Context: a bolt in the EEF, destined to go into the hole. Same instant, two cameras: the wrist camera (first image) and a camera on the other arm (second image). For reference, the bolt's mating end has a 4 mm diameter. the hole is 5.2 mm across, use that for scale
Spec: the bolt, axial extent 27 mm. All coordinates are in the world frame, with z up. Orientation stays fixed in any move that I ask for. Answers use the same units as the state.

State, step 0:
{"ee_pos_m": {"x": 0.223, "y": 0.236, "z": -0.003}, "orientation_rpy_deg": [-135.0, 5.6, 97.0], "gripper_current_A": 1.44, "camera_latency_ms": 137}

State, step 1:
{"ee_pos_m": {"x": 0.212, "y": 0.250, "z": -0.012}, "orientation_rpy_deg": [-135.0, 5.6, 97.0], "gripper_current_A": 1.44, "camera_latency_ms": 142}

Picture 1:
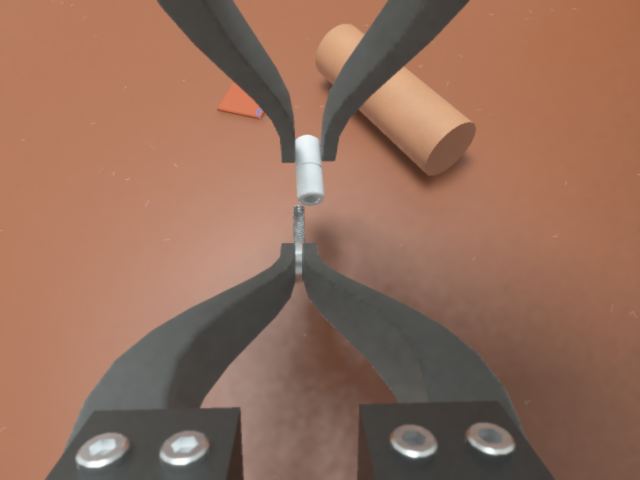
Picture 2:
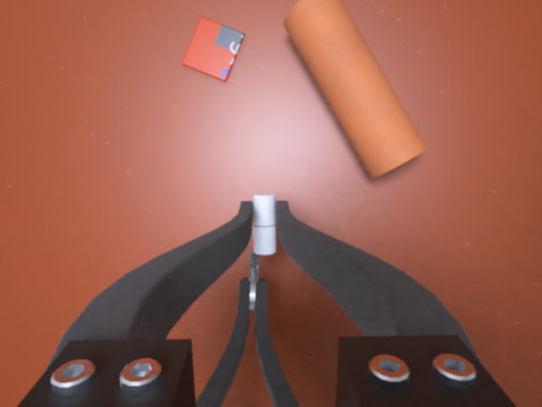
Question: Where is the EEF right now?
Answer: {"x": 0.212, "y": 0.250, "z": -0.012}

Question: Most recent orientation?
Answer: [-135.0, 5.6, 97.0]
